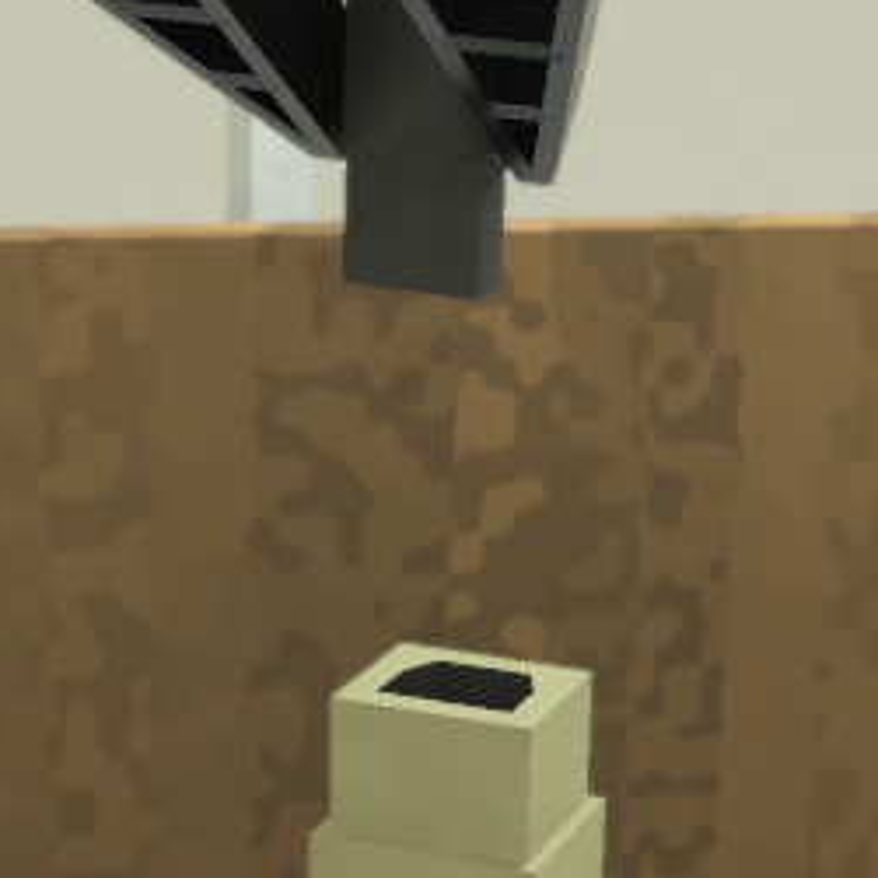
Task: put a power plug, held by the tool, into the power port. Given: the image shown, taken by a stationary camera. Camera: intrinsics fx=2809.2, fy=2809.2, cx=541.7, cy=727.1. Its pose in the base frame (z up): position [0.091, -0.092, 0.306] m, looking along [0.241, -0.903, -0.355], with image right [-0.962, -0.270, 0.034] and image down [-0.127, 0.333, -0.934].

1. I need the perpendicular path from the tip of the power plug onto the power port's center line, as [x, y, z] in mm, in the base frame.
[-8.5, 8.6, 0.0]
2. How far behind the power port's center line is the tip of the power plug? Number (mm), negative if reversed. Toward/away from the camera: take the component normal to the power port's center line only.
+11
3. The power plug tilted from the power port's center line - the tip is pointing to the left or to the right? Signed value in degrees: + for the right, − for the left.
-1
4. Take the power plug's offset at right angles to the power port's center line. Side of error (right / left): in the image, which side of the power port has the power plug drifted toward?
Left
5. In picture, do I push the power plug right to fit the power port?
Yes
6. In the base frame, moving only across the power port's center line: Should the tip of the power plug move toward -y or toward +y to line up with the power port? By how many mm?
+y, 9 mm
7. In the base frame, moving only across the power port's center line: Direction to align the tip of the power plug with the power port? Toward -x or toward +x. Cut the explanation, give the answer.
-x
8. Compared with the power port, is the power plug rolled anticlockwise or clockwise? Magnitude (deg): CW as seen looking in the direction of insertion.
0°
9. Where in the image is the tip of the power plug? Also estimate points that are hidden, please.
(430, 281)
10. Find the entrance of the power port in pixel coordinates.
(463, 684)
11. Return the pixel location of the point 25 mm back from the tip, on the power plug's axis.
(438, 83)
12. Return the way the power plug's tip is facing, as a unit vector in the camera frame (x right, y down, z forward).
[-0.05, 0.93, 0.36]
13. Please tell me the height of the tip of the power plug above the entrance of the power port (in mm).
51 mm
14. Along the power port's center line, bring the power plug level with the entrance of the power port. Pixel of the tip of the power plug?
(422, 656)
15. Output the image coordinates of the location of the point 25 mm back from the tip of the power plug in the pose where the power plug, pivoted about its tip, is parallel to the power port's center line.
(434, 82)
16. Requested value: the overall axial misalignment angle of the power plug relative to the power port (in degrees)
1°
